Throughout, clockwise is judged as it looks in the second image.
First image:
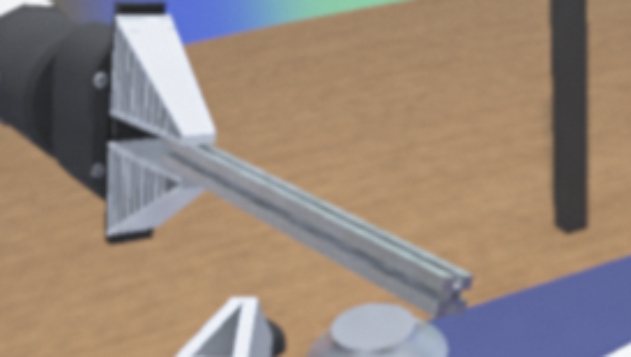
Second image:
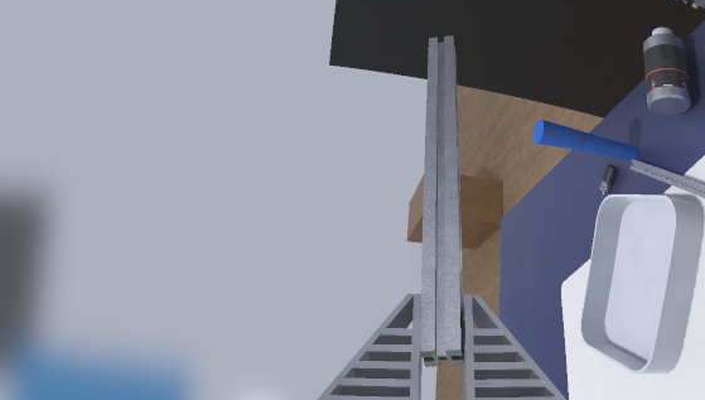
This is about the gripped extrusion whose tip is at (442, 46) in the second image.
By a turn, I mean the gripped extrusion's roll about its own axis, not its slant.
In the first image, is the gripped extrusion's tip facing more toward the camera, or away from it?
Toward
